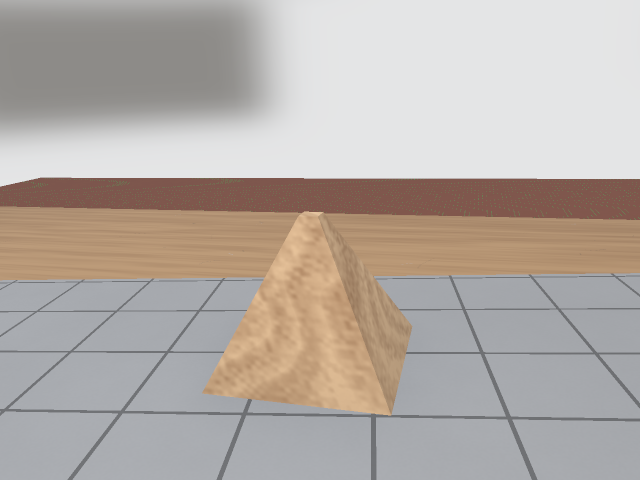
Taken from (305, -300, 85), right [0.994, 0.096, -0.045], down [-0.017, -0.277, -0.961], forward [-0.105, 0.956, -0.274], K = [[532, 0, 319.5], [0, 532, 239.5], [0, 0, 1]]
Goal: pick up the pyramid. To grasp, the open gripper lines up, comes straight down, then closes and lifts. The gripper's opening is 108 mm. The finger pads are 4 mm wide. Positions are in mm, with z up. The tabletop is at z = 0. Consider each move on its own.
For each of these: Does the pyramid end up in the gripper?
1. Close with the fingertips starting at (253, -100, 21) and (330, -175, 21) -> No.
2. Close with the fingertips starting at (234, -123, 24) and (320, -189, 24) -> No.
